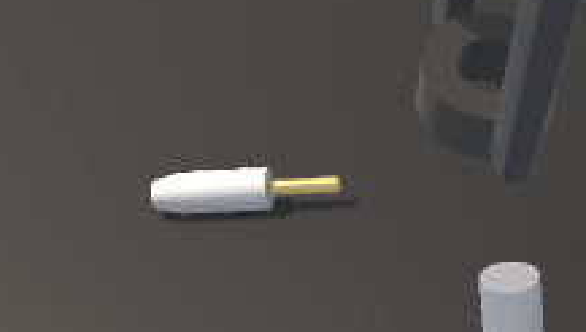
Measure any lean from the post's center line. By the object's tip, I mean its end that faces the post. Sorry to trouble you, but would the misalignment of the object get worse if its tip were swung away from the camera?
Yes

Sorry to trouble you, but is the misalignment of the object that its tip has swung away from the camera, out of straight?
Yes

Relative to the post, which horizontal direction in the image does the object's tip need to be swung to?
Right

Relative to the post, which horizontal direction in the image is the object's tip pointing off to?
Left

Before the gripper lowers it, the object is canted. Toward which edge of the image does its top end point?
Right

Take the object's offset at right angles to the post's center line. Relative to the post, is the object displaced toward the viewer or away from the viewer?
Away from the viewer

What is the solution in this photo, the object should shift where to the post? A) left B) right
B

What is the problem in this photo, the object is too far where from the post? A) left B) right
A
